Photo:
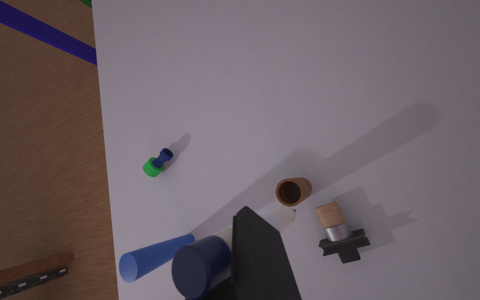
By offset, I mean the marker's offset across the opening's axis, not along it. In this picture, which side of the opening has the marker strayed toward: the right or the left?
It has strayed toward the right.

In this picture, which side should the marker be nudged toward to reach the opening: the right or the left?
It should be nudged toward the left.

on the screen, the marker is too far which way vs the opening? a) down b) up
a

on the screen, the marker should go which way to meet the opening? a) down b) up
b

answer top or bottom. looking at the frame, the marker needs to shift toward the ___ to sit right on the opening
top
